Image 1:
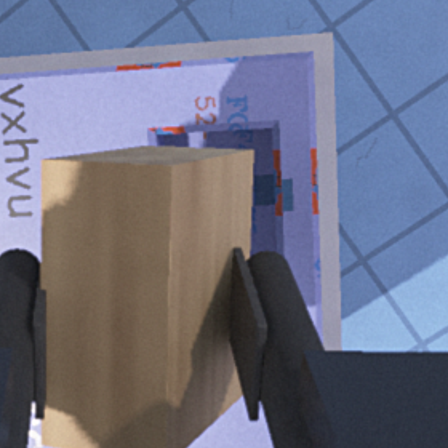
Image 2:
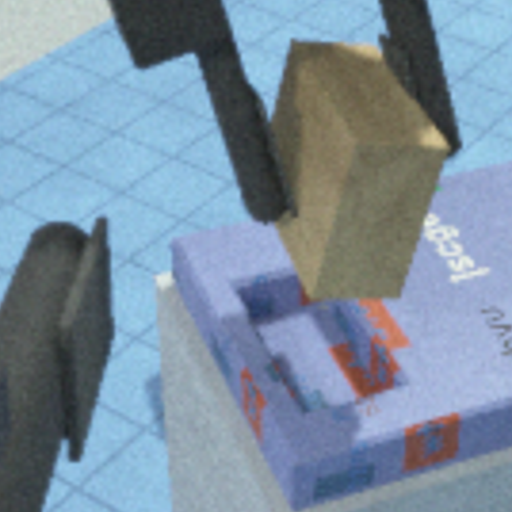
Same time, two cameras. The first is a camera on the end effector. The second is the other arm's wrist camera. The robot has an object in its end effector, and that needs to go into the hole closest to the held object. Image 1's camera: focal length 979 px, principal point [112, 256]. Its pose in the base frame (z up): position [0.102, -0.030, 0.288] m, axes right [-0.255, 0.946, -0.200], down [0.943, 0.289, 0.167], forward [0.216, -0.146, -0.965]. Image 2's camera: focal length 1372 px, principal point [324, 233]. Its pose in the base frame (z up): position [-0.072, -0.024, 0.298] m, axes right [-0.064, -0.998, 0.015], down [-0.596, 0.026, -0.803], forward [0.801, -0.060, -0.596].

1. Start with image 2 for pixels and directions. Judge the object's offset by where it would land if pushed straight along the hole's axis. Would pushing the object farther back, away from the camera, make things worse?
Yes
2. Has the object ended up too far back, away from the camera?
Yes
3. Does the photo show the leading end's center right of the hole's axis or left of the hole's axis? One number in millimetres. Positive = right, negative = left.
+1
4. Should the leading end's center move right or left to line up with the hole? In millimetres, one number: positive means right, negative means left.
-1
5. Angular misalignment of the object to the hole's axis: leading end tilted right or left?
left
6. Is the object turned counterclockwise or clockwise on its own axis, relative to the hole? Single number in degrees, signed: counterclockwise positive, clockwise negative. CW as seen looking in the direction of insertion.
-4.5
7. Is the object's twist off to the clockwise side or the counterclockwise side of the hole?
clockwise
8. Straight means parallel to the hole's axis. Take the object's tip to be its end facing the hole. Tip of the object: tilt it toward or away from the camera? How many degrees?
Away, 4.3°
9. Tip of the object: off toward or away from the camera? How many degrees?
Toward, 4.3°
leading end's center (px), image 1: [194, 269]
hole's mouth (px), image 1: [218, 246]
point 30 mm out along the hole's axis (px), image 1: [197, 279]
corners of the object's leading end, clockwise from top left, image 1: [143, 145], [253, 149], [244, 394], [139, 378]
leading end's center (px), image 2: [323, 241]
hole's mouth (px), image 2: [315, 330]
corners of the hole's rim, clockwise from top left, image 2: [234, 284], [323, 262], [403, 381], [305, 408]
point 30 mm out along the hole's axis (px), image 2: [316, 206]
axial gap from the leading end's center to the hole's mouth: 22 mm
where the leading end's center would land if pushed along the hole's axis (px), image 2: [322, 328]
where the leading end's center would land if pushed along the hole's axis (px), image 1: [209, 246]
